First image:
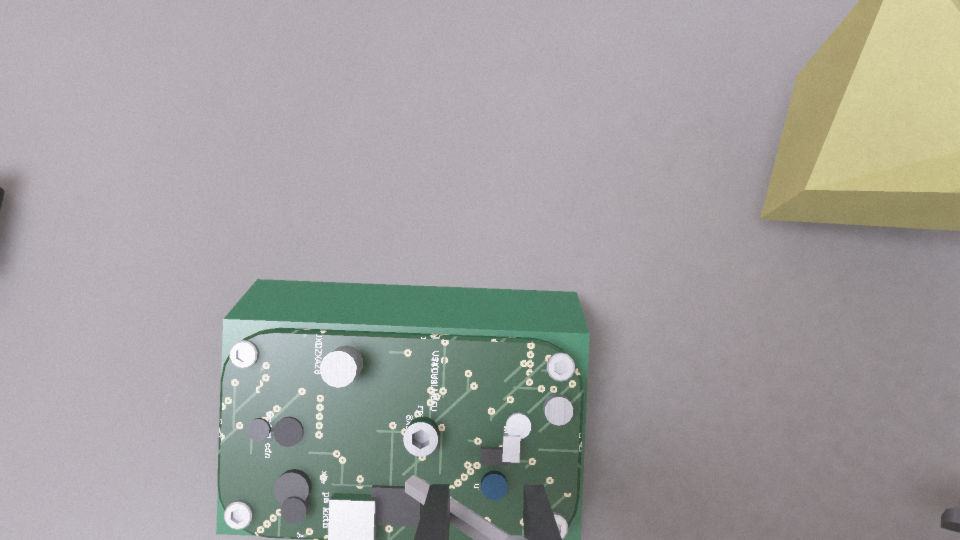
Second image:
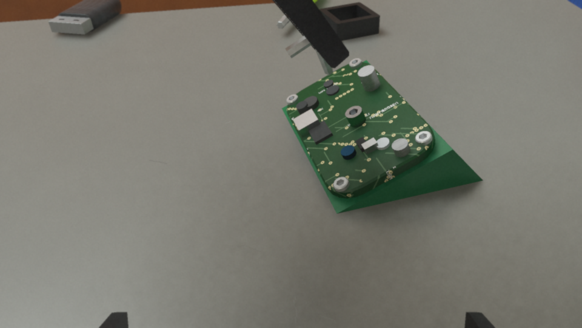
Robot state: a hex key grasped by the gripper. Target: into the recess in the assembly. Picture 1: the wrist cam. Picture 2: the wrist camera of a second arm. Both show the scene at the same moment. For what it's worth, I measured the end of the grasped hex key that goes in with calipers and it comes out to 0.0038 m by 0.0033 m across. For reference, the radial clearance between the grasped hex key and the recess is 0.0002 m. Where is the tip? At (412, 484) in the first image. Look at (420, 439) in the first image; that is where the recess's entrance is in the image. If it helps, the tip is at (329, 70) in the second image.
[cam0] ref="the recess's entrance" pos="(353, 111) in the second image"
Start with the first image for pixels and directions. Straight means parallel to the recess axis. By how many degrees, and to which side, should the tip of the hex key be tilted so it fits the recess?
34° to the right
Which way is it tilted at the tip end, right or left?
left
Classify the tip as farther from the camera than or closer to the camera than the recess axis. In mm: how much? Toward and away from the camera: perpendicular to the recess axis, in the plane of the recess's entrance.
1.8 mm farther
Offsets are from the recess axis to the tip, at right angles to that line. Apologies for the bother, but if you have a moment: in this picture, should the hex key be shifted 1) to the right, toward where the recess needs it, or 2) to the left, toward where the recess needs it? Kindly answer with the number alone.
2
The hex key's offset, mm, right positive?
1.0 mm
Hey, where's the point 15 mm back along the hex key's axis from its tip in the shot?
(458, 515)
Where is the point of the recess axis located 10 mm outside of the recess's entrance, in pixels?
(416, 452)
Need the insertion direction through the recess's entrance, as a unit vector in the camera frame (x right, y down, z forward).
[0.00, -0.02, 1.00]
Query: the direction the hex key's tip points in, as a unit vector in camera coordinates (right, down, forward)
[-0.57, -0.08, 0.82]
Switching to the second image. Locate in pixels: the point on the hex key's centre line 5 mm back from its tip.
(327, 65)
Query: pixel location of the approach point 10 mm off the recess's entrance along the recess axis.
(345, 93)
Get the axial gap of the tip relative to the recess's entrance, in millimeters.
23.2
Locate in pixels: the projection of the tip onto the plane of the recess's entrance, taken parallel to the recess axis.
(349, 114)
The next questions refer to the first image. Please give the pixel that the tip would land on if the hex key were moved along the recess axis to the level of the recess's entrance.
(422, 448)
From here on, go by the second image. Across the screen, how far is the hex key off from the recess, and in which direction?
1.9 mm to the left
